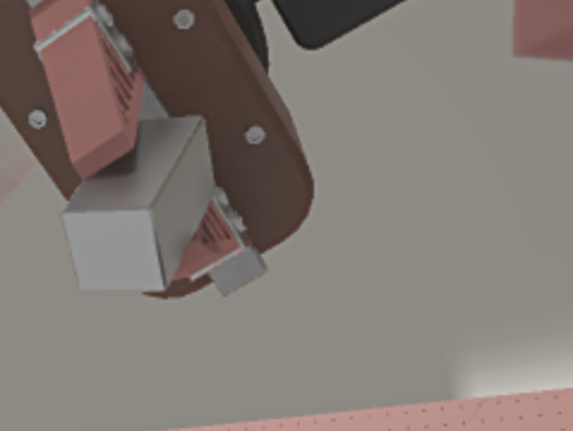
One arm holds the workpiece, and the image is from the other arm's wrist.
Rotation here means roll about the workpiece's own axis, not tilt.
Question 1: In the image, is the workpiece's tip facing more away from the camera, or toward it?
toward

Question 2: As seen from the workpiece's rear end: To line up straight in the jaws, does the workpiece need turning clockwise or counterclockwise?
clockwise

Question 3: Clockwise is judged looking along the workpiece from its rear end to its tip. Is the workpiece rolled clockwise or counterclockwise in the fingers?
counterclockwise

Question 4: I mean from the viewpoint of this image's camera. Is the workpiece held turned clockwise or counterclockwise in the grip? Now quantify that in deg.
clockwise, 23 degrees

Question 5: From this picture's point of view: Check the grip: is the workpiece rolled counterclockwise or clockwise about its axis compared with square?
clockwise
